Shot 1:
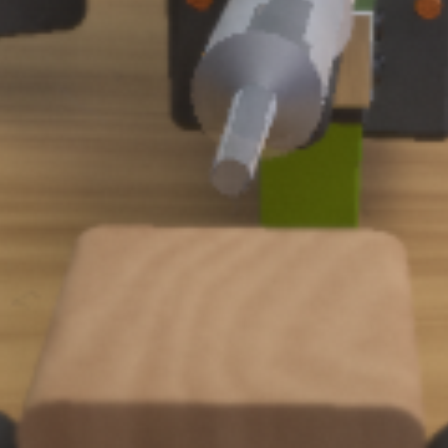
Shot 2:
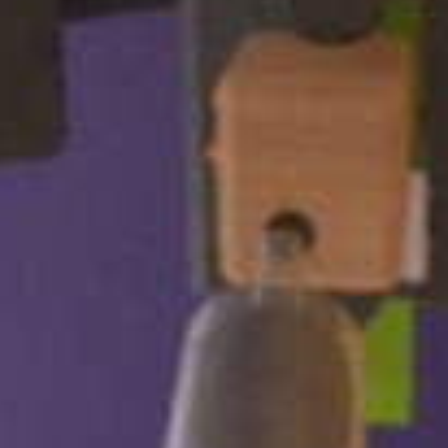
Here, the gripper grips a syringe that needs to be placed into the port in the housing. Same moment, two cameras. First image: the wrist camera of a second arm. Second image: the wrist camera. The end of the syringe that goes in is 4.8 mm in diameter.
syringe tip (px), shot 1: (230, 177)
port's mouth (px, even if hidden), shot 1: (313, 310)
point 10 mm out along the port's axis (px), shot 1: (313, 249)
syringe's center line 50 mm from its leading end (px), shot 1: (279, 31)
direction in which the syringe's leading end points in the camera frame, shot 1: [-0.06, 0.45, -0.89]
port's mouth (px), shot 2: (289, 235)
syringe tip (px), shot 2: (281, 246)
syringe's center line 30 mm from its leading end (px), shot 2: (271, 388)
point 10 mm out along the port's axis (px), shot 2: (281, 264)
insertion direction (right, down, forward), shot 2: [0.05, -0.43, 0.90]
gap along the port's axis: 2.7 cm
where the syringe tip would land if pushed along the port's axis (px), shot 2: (305, 167)
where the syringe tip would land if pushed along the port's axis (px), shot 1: (211, 328)
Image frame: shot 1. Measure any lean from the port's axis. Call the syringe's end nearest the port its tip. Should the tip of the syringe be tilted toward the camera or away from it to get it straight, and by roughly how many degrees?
Away from the camera, 4°
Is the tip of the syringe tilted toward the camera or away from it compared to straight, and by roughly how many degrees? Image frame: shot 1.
Toward the camera, 4°
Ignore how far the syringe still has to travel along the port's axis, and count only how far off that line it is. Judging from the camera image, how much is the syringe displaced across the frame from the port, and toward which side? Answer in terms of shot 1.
8 mm toward the left
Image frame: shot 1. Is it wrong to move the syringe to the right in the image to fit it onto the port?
No
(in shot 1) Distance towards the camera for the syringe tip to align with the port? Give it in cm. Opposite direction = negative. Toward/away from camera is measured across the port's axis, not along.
0.2
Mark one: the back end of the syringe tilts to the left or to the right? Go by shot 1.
right
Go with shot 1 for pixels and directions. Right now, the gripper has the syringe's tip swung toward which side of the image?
Left
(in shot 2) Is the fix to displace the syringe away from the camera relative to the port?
Yes
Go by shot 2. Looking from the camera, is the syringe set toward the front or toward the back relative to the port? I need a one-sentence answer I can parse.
It is set toward the front.
